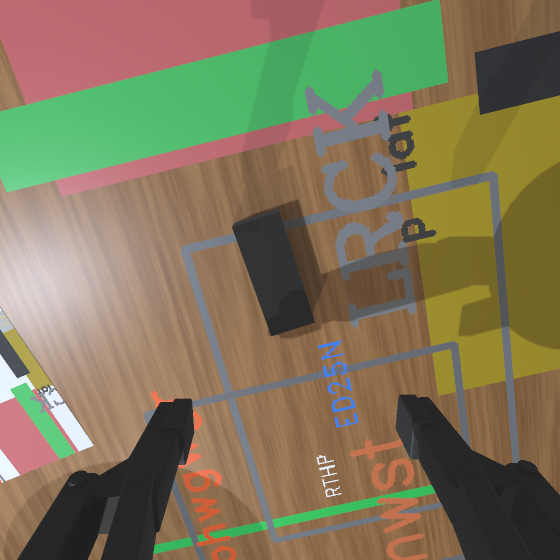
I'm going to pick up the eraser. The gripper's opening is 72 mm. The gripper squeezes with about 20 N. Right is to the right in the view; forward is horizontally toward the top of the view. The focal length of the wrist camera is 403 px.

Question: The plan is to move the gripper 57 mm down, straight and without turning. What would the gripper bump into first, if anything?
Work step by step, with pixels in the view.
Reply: Path of the gripper's tip: (295, 413) to (287, 344)
Height above the table: 51 mm to -6 mm
After 51 mm, a finger hits the table at (199, 337).
Answer: The table

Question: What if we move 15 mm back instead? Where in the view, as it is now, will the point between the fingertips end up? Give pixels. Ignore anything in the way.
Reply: (295, 449)

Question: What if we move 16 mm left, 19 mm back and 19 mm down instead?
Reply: (252, 426)

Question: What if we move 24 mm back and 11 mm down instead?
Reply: (293, 448)

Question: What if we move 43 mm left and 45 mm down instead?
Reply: (193, 357)

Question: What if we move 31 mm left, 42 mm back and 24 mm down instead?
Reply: (220, 465)

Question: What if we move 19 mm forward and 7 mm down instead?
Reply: (295, 355)
